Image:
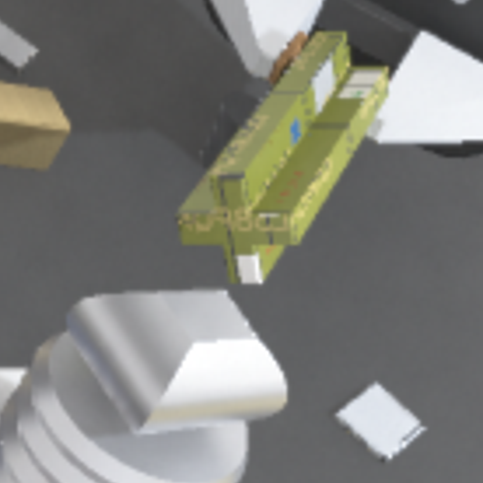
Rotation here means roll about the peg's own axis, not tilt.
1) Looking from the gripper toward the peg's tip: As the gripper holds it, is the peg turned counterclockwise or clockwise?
Clockwise

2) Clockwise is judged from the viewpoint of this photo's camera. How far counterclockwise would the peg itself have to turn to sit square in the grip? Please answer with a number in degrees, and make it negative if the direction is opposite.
-31
